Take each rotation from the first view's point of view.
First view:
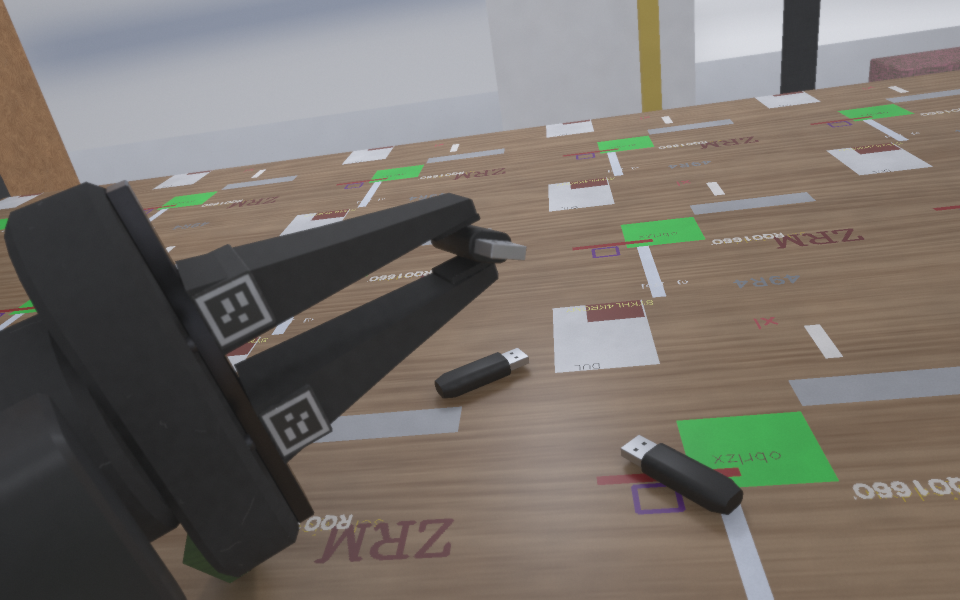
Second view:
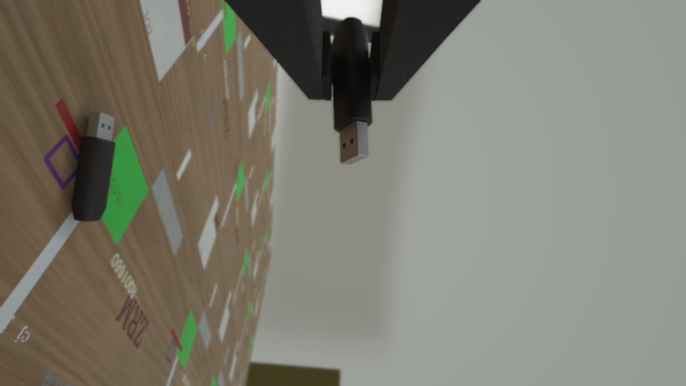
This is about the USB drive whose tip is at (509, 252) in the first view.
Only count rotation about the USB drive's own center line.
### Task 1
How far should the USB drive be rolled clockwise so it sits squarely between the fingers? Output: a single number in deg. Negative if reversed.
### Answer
-30
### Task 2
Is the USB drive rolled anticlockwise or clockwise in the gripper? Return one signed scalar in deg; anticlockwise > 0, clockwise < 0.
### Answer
-30
